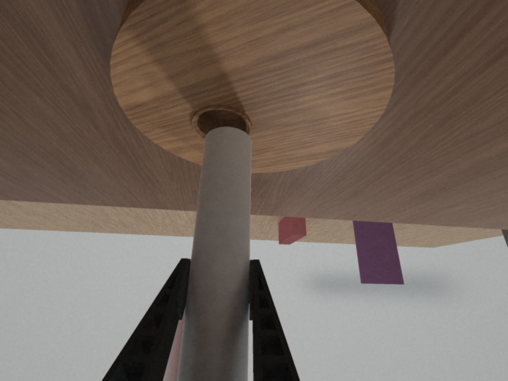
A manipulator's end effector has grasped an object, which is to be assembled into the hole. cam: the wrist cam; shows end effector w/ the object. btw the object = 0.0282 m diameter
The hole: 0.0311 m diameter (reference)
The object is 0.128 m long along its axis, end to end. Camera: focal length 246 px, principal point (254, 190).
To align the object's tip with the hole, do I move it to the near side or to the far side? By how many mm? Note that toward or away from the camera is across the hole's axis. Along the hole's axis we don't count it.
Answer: 2 mm to the far side
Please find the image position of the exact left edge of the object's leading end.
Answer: (205, 139)
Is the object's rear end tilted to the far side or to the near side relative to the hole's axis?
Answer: near side
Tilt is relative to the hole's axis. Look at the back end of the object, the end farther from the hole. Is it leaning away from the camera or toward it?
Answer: Toward it
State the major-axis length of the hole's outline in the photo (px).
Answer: 50
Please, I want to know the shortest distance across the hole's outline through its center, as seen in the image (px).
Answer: 29
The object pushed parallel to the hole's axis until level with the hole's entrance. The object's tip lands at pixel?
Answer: (229, 127)
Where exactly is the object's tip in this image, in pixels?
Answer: (228, 142)
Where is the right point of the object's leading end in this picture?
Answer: (251, 144)
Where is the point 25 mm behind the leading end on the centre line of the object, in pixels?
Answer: (226, 178)
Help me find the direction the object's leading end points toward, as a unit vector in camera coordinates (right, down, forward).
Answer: [0.01, -0.90, 0.43]
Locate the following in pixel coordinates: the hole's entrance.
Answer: (221, 128)
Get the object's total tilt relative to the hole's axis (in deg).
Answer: 4.0
